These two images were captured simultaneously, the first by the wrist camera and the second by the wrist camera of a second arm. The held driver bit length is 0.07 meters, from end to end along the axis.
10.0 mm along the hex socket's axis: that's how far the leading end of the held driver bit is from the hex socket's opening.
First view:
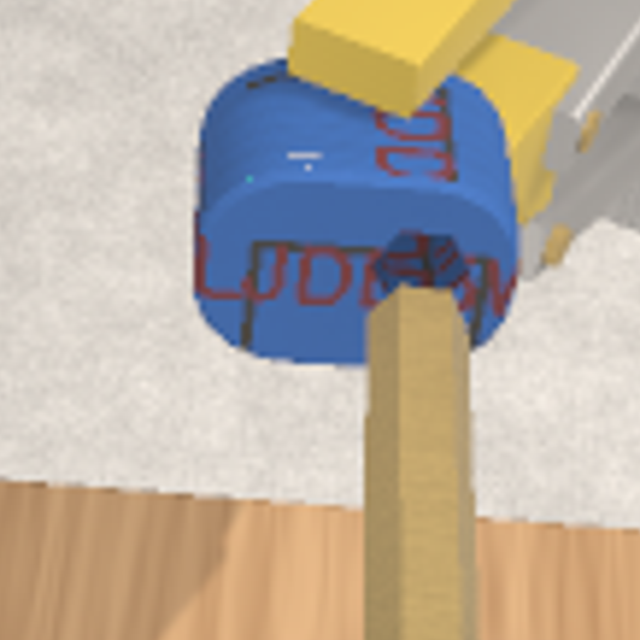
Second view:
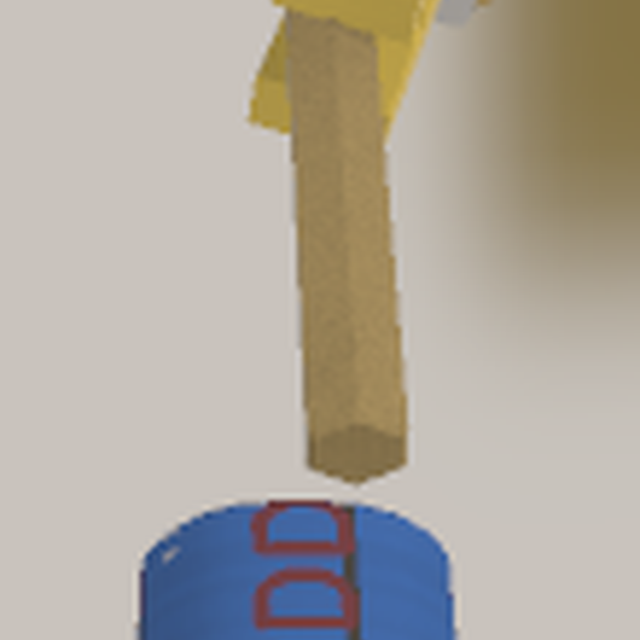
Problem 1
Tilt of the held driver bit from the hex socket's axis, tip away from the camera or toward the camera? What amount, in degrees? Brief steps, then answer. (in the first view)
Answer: If it were straight, the held driver bit would be seen about 41° from end-on
It's seen about 40° from end-on
Its tail end leans 41 - 40 = 1° toward the camera, so its tip points away from the camera
Final answer: away, 1°
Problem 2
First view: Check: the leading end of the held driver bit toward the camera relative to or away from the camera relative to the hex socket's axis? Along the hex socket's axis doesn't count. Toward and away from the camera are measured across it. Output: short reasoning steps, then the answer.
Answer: The first view: tip at (417, 318), hex socket at (420, 268)
The second view: tip at (357, 454), hex socket at (317, 567)
Let g be the gap along the axis, d the offset away from the first view's camera, and s the offset to the right in the first view
s ≈ -0.6 mm
In the first view it looks 3.8 mm out along the axis: 0.63 g + 0.77 d = 3.8
In the second view it looks 3.0 mm across the axis (right is positive): -0.96 d + 0.28 s = 3.0
Solving: g = 10.1 mm, d = -3.3 mm
Final answer: toward
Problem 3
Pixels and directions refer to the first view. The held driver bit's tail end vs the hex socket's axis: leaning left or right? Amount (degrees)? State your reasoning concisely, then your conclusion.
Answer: Tip at (417, 318)
30 mm back along its center line: (421, 606)
If it were straight, that would be at (440, 608)
The difference has a component of 19.4 px left
At about 14.9 px/mm, that's 19.4 / 14.9 = 1.3 mm
Its tail end leans asin(1.3 / 30) = 2° that way, so its tip points right
Final answer: left, 2°
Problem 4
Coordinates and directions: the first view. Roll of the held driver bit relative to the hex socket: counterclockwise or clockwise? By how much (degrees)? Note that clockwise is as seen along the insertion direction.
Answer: clockwise, 2°
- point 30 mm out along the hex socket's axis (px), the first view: (443, 534)
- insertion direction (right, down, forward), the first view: [-0.01, -0.70, 0.71]
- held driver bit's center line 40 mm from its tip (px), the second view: (331, 59)
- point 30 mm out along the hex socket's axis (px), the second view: (302, 222)
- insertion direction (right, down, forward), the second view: [0.00, 0.82, -0.57]
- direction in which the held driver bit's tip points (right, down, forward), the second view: [0.00, 0.80, -0.60]
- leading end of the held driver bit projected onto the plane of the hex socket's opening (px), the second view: (364, 578)
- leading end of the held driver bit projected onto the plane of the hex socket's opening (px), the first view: (410, 237)
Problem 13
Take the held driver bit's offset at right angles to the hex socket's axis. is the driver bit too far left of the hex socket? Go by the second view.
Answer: no
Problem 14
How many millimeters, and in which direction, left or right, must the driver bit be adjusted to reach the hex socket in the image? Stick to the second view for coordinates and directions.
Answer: 3.0 mm, left
